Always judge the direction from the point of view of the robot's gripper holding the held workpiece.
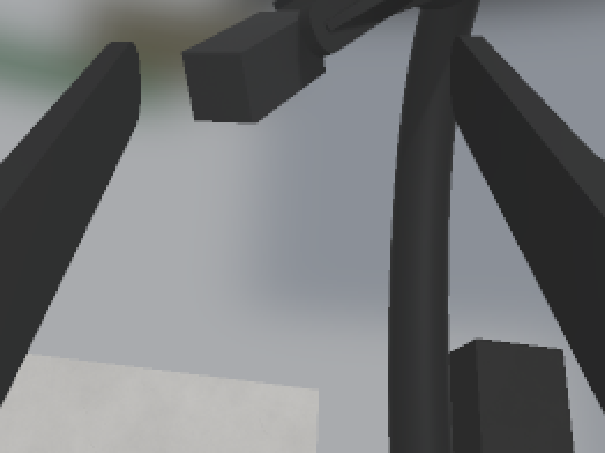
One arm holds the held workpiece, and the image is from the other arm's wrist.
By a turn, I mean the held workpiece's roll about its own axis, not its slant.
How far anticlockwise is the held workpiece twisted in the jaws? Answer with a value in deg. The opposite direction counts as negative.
17
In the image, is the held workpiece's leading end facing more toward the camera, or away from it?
toward
